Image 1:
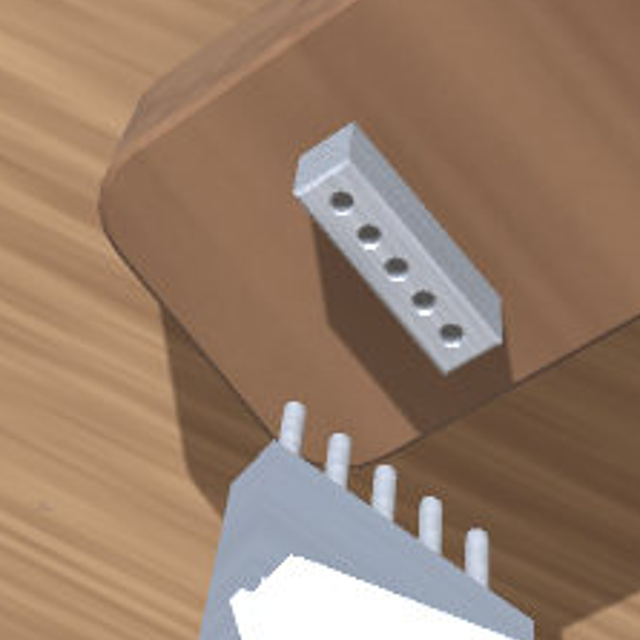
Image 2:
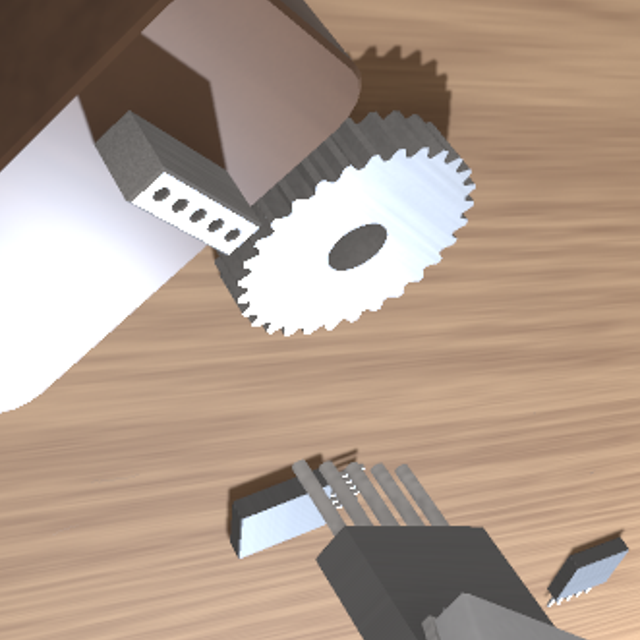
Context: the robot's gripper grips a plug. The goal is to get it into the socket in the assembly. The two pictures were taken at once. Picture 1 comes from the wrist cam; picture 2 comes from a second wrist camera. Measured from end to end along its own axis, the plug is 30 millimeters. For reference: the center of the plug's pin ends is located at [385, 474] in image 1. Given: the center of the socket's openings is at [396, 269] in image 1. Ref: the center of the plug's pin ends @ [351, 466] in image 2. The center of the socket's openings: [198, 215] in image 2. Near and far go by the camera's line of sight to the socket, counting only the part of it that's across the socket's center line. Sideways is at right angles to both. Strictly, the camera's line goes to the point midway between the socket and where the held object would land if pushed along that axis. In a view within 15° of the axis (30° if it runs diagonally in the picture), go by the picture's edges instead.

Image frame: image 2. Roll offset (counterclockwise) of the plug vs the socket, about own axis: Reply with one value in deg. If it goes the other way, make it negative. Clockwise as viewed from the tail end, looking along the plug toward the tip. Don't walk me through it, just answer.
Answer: +16
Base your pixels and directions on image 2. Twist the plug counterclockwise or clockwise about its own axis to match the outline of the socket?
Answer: Clockwise
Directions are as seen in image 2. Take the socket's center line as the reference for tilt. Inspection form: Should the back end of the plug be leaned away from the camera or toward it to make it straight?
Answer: The back end should be leaned 3° away from the camera.
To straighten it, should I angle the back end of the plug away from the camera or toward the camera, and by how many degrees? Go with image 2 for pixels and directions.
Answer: Away from the camera, 3 degrees
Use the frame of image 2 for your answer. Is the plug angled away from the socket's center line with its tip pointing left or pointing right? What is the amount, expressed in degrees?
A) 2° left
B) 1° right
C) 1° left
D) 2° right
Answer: A
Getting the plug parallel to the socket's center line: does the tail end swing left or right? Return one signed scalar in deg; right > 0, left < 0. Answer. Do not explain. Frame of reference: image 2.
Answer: -2
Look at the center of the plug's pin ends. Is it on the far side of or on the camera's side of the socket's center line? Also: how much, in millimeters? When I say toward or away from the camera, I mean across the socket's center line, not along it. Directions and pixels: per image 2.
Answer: 0.1 mm to the camera's side
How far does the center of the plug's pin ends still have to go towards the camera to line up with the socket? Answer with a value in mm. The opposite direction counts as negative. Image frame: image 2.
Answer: -0.1
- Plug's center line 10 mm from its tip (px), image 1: [378, 563]
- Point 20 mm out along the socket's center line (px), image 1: [390, 377]
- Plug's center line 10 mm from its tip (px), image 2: [409, 554]
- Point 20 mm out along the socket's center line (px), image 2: [282, 353]
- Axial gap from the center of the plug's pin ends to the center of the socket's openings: 34.1 mm
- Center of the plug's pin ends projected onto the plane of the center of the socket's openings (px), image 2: [197, 215]
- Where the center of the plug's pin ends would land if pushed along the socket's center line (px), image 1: [397, 270]
